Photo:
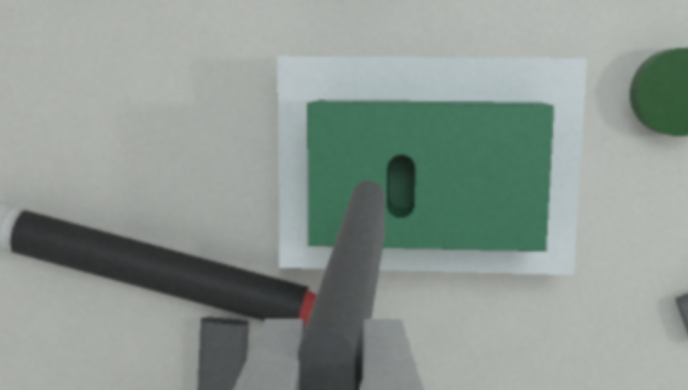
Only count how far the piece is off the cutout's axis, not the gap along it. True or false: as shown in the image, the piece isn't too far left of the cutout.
False

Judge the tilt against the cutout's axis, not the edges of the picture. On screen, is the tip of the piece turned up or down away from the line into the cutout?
up

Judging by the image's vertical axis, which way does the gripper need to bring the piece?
Up

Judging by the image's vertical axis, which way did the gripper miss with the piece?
Down
